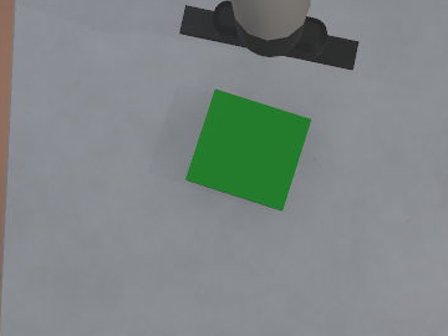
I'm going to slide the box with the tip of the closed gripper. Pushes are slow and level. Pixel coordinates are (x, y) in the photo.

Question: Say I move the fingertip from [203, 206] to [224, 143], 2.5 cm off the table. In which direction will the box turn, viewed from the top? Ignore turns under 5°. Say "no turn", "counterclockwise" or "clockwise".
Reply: clockwise
